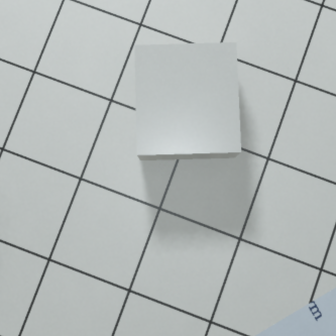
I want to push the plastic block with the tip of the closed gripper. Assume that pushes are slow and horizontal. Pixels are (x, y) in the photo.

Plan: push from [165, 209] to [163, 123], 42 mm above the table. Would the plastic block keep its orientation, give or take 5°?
No

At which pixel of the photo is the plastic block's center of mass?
[186, 103]
